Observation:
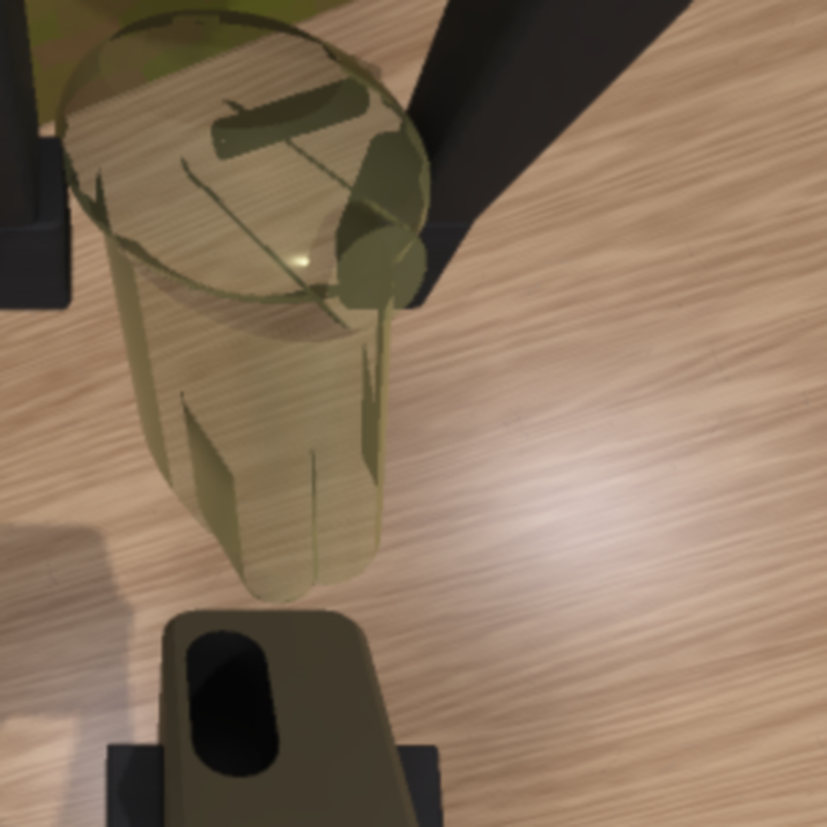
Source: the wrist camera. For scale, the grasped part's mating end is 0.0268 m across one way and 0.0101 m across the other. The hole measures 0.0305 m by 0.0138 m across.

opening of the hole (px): (230, 698)
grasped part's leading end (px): (255, 540)
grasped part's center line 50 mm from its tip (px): (223, 200)
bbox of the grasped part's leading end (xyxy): [202, 485, 313, 602]
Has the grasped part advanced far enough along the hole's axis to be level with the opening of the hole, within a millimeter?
no
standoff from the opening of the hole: 30.7 mm
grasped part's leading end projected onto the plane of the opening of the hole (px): (236, 680)
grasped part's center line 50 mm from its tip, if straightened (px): (303, 179)
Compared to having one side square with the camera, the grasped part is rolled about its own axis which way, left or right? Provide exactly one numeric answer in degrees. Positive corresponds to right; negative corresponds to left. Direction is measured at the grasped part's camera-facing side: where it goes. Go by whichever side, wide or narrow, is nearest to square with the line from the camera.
19.9
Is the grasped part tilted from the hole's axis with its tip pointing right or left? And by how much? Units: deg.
right, 9.0°
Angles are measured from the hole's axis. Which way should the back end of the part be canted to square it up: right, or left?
It should be canted right.
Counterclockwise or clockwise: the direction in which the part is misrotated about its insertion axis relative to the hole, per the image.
counterclockwise
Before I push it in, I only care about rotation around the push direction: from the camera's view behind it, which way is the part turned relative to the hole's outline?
Counterclockwise
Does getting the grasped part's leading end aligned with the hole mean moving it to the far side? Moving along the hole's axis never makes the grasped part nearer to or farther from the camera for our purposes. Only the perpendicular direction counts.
no
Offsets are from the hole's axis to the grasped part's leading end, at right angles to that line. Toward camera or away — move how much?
3.9 mm toward the camera.
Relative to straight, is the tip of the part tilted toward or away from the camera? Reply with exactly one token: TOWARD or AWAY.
AWAY
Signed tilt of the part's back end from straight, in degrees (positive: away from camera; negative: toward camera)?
-5.7°
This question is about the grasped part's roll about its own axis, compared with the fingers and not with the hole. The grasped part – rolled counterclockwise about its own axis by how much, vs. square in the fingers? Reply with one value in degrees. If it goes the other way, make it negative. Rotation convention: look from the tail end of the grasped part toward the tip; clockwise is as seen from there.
17.9
